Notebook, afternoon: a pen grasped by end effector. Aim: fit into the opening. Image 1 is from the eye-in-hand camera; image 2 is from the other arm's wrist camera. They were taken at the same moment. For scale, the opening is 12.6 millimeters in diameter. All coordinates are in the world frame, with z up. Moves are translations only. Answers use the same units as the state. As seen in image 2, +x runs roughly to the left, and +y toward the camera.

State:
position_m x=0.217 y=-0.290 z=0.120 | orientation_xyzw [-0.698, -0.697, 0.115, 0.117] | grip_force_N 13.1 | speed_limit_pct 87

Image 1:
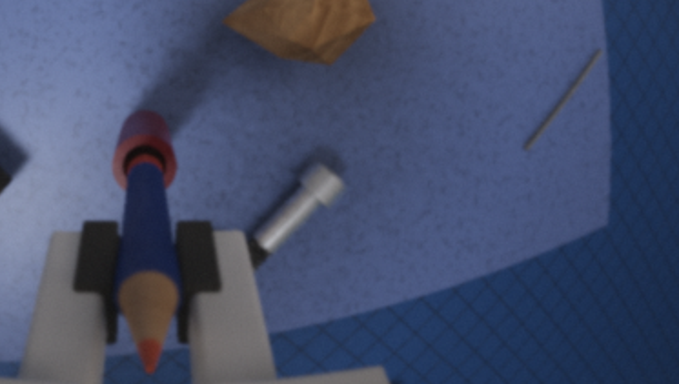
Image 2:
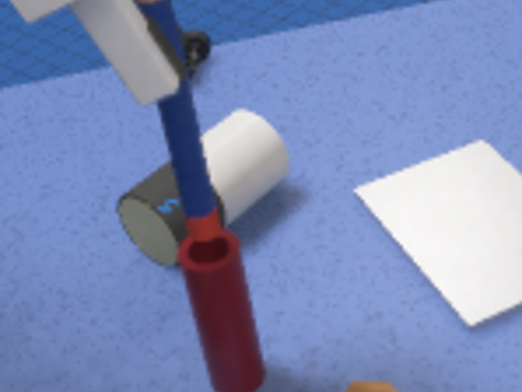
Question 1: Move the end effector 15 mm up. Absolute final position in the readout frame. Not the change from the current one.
x=0.217 y=-0.290 z=0.135
